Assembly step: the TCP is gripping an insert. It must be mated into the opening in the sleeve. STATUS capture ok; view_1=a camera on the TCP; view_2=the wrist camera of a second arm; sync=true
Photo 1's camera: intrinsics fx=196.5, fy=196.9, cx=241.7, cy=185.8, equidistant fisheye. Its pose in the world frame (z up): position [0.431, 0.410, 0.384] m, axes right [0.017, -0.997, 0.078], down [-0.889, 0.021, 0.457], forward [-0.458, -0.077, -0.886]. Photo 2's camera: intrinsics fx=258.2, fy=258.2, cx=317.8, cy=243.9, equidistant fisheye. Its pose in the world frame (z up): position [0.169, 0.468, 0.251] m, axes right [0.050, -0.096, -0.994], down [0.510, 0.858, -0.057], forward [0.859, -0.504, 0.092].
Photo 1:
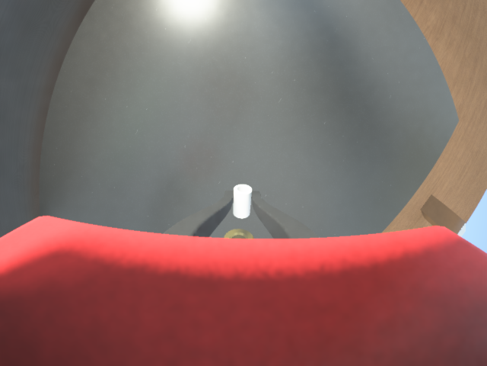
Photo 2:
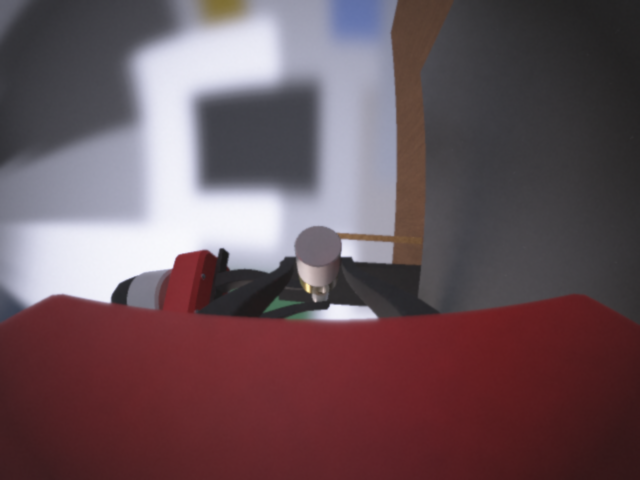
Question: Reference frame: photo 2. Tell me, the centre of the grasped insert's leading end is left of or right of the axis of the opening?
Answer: Right
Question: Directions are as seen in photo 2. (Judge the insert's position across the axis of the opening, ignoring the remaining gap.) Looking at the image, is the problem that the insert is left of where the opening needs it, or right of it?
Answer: It's right of it.
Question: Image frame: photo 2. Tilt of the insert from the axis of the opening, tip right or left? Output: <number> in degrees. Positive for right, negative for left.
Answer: 2
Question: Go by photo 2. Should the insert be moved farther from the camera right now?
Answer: No
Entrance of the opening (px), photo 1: [238, 238]
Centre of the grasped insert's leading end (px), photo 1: [241, 212]
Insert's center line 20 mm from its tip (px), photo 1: [242, 190]
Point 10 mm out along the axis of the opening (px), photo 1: [238, 229]
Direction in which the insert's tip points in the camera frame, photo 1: [-0.05, 0.85, 0.52]
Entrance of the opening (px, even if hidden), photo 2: [318, 277]
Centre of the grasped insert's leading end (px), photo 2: [320, 288]
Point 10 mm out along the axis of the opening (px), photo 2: [318, 282]
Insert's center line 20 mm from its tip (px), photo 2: [320, 296]
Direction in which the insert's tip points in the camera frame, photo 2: [0.02, -0.48, -0.88]
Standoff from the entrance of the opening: 25.6 mm
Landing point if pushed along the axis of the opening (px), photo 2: [321, 274]
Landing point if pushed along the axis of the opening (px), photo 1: [240, 237]
